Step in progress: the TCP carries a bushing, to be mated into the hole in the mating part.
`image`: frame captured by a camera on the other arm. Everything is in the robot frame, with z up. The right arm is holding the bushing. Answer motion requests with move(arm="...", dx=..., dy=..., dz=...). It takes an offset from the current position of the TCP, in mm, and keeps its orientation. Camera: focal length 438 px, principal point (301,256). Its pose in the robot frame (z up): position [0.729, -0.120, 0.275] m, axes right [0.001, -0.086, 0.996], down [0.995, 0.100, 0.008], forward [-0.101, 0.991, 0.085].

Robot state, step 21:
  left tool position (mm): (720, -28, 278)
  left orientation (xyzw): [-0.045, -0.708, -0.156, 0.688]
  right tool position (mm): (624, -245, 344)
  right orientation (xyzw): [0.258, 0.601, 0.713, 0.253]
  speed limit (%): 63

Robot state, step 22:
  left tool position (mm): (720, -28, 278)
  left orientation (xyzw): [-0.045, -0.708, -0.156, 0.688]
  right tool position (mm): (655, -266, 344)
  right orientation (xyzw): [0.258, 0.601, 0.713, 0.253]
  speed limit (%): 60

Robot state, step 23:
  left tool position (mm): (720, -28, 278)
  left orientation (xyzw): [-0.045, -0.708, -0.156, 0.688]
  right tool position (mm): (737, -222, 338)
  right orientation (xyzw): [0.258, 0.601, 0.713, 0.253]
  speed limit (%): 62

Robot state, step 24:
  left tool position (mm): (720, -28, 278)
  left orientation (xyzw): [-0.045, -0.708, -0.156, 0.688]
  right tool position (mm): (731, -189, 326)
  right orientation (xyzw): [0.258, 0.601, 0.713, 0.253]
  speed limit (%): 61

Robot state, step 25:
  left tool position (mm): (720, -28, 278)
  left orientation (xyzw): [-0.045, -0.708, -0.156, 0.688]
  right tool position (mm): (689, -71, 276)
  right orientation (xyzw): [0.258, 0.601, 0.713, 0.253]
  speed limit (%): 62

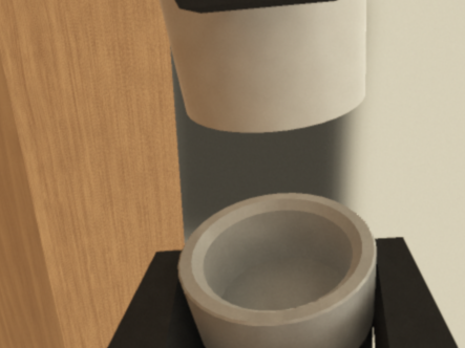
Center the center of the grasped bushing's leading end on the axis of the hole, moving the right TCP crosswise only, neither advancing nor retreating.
move(arm="right", dx=-1, dy=2, dz=-3)
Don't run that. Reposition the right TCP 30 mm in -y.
move(arm="right", dx=0, dy=-30, dz=0)
